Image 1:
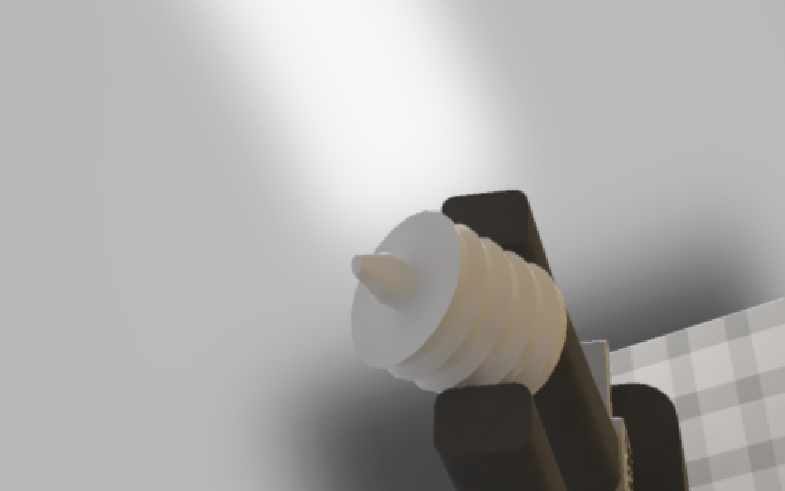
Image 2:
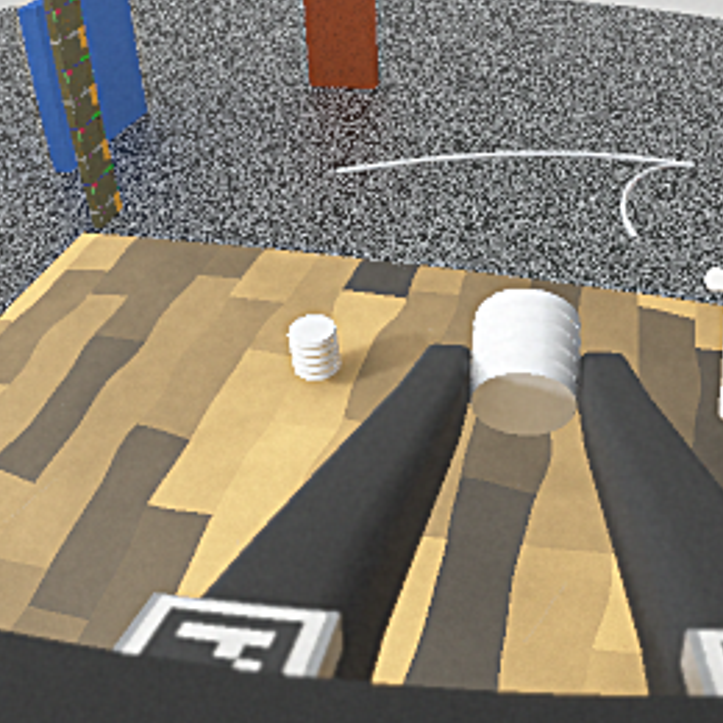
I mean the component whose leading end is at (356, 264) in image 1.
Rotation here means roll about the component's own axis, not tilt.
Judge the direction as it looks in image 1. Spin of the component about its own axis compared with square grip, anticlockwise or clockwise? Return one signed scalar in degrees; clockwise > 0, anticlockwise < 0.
-16.9
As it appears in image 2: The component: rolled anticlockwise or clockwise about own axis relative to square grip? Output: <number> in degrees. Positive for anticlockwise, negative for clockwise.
-16.9
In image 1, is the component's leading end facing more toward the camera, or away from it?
toward
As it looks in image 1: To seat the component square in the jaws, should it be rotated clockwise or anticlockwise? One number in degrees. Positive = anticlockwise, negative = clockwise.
-16.9
